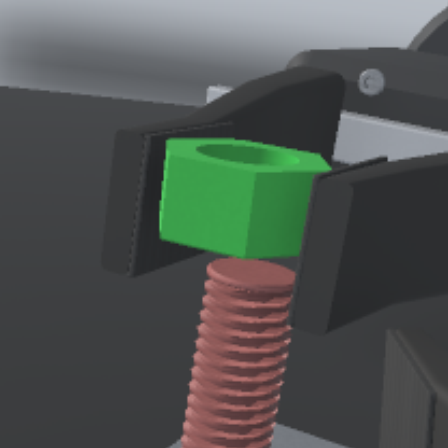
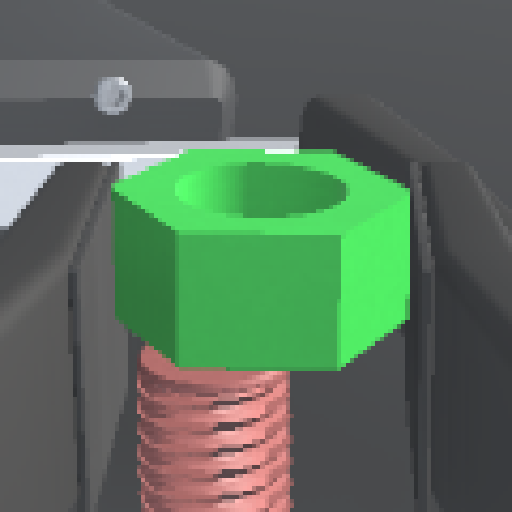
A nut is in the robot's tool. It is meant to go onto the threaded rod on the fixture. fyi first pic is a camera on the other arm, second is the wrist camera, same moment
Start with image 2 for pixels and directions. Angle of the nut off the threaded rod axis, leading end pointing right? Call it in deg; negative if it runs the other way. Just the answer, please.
-2

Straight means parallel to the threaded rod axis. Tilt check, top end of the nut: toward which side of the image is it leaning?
Right

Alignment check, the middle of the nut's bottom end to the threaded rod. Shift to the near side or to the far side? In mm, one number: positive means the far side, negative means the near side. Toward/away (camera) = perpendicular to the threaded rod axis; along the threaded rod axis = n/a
1

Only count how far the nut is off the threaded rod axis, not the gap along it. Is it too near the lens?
Yes
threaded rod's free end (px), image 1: (254, 271)
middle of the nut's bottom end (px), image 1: (236, 236)
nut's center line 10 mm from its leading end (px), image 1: (247, 156)
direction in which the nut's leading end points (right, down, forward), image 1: [-0.10, 0.94, 0.33]
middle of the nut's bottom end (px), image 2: (259, 319)
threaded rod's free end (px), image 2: (212, 353)
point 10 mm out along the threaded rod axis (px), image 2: (209, 229)
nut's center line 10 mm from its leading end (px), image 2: (261, 191)
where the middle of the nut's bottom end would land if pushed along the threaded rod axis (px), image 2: (259, 360)
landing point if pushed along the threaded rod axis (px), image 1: (232, 262)

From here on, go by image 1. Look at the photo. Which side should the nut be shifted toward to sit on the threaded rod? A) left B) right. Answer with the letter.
B

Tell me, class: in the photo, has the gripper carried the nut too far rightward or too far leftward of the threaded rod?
It has carried it too far leftward.
